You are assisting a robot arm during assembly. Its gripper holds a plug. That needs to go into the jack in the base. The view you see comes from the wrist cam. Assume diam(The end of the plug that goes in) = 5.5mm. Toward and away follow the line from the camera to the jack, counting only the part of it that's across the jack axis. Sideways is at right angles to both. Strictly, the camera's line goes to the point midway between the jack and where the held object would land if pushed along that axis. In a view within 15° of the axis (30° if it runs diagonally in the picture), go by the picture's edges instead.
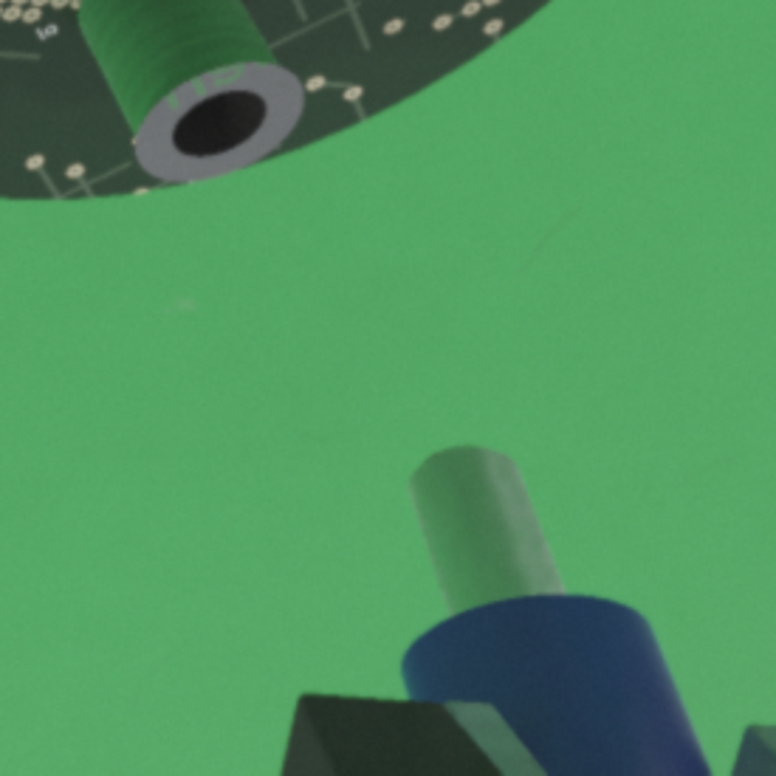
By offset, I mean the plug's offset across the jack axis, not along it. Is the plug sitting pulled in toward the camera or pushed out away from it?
Pulled in toward the camera, 0.6 mm.
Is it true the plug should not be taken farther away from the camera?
No
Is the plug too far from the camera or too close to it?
Too close to the camera, by 0.6 mm.
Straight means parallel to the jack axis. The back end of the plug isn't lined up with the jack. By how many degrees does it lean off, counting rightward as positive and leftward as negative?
-9°
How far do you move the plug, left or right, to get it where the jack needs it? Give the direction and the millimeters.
2.2 mm left
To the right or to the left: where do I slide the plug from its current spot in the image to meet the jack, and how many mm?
To the left, 2.2 mm
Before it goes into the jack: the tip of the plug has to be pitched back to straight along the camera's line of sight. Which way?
Toward the lens
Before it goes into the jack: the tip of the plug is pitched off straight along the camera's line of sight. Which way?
Away from the lens
